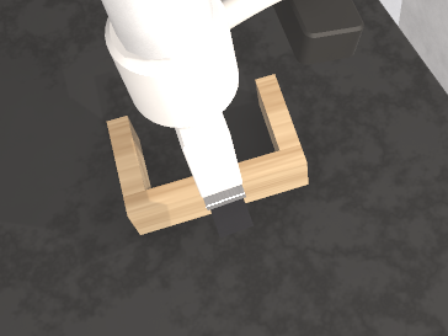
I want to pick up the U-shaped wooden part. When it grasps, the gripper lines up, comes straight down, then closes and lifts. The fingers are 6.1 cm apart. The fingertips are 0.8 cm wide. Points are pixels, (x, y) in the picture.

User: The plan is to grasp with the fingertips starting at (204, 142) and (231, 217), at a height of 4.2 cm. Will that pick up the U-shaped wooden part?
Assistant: No.
